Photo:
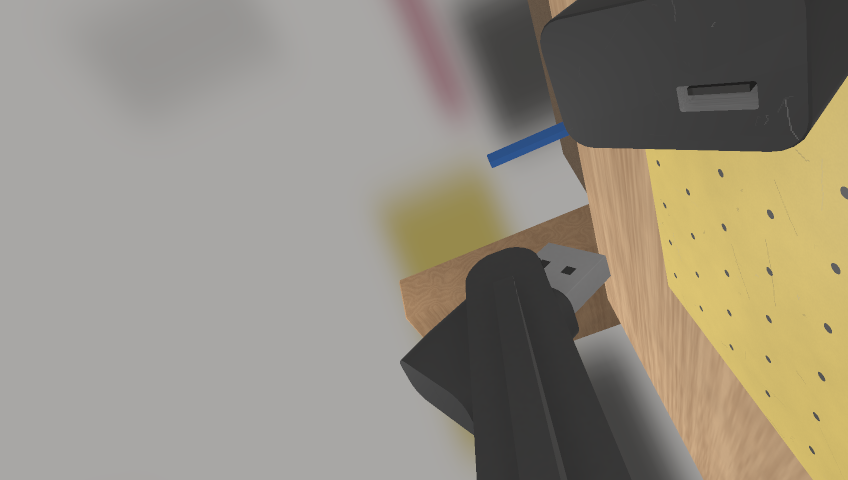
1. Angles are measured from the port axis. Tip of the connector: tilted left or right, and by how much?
Right by 4°

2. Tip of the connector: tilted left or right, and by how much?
Right by 4°

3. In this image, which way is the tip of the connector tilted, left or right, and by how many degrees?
Right, 4 degrees

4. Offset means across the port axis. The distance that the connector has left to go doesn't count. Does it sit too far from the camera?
Yes.
